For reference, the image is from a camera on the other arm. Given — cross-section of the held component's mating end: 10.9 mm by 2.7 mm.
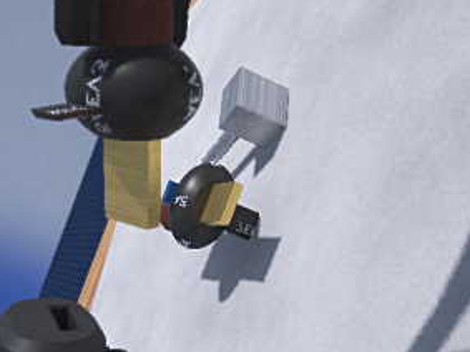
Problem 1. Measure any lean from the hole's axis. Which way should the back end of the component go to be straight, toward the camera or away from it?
Away from the camera, by 2°.
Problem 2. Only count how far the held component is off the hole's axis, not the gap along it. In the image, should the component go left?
Yes
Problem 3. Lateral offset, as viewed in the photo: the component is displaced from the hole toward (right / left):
Right
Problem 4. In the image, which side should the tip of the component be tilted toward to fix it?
Left
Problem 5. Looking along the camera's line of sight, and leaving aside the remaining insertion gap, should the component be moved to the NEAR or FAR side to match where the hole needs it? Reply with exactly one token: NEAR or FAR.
NEAR
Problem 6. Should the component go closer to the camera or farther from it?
Closer
